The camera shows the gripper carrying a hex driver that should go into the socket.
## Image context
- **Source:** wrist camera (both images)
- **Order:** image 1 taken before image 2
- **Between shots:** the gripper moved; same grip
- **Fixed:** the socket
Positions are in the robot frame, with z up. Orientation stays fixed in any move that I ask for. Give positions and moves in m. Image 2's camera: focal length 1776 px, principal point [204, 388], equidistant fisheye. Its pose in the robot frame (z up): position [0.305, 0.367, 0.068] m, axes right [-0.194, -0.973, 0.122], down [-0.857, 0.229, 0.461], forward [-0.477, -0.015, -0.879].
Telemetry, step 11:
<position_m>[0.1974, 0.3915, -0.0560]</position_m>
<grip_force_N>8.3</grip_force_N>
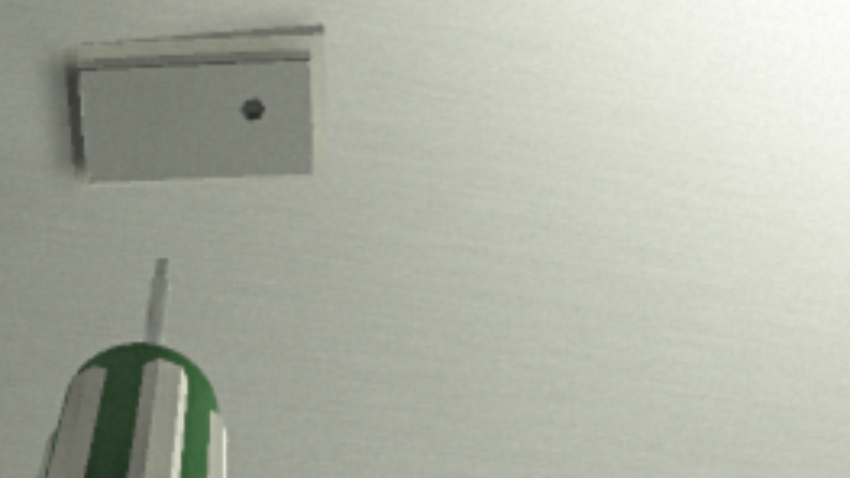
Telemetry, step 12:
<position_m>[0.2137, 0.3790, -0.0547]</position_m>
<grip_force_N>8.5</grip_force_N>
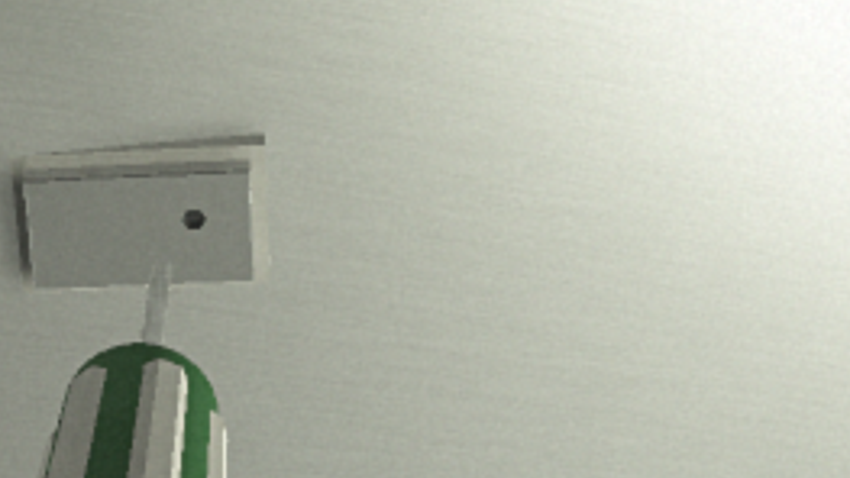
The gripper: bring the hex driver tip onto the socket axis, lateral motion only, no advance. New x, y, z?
[0.2110, 0.3753, -0.0542]

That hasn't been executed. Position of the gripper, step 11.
[0.1974, 0.3915, -0.0560]
